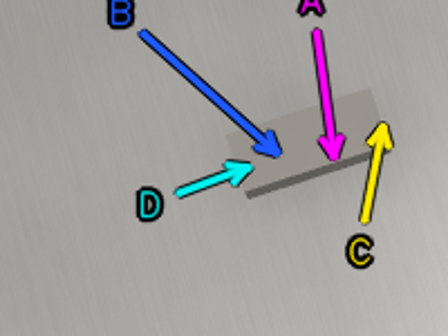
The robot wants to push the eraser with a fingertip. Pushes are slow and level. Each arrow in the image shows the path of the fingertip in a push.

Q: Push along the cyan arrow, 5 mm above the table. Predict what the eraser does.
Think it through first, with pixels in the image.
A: The push goes from (179, 193) to (247, 167).
In the image, it goes mostly right.
The center of mass is at (308, 144).
The push's line passes through the center of mass.
Pushing right, through the center of mass, slides it with almost no turn.
Answer: It slides along with almost no turn.
